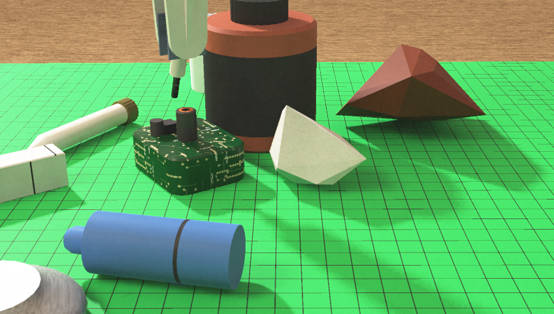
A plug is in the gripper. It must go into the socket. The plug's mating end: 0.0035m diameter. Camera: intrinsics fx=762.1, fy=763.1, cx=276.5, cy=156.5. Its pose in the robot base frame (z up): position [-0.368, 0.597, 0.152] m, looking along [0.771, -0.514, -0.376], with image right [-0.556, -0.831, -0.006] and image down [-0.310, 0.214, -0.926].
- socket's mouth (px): (185, 109)
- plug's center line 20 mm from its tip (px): (178, 63)
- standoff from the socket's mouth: 3 mm
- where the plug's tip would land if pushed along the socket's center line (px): (174, 102)
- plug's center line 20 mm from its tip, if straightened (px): (172, 58)
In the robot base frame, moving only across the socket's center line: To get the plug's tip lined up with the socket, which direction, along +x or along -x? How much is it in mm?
-x, 14 mm
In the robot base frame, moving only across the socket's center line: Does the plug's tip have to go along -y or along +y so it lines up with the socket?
+y
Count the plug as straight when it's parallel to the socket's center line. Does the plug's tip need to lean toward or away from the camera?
It needs to lean toward the camera.
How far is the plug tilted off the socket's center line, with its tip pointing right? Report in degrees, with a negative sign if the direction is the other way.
-9
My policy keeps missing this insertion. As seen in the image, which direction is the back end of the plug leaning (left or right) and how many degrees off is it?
Right, 9 degrees
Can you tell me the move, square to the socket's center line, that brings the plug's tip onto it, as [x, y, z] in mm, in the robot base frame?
[-14.0, 1.0, 0.0]
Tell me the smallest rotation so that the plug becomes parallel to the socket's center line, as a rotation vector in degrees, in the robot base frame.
[-1, 19, 0]
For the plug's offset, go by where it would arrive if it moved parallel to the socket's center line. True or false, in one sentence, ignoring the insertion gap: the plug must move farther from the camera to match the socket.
False, it must not move farther from the camera.
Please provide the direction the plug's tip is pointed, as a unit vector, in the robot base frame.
[0.32, 0.01, -0.95]
